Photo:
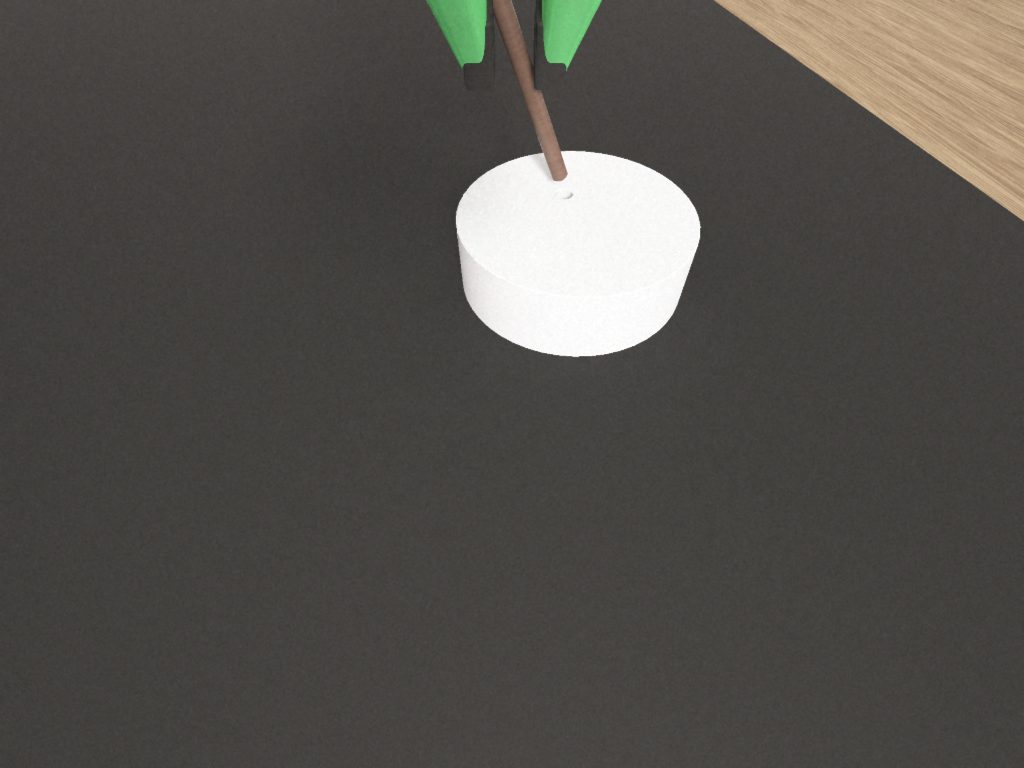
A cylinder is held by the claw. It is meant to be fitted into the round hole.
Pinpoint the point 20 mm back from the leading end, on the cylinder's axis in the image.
(538, 113)
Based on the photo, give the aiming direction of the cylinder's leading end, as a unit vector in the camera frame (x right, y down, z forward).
[0.36, 0.57, 0.74]
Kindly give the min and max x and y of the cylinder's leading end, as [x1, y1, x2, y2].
[555, 175, 566, 181]
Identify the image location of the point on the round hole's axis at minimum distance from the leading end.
(564, 184)
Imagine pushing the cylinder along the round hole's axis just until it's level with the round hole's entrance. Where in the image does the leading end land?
(560, 187)
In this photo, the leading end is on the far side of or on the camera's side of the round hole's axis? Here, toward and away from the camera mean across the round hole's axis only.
Far side
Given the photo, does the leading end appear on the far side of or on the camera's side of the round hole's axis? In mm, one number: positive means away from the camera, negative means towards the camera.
+3.2
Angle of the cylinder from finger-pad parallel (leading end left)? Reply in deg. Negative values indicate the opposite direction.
-21.0
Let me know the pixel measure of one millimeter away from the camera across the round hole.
1.9
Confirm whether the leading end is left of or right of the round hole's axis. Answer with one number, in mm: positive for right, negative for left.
-1.1
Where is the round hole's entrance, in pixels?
(563, 193)
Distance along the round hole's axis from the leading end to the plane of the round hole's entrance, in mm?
3.0 mm
